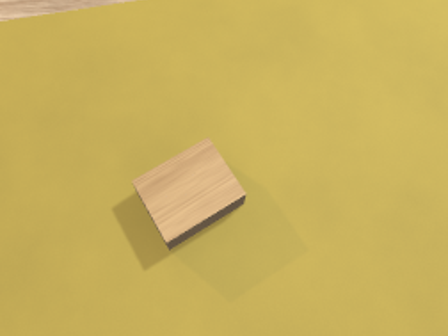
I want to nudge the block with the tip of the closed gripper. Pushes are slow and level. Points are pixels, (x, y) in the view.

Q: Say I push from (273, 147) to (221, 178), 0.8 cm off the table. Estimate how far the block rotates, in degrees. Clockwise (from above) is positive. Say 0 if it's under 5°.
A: 0
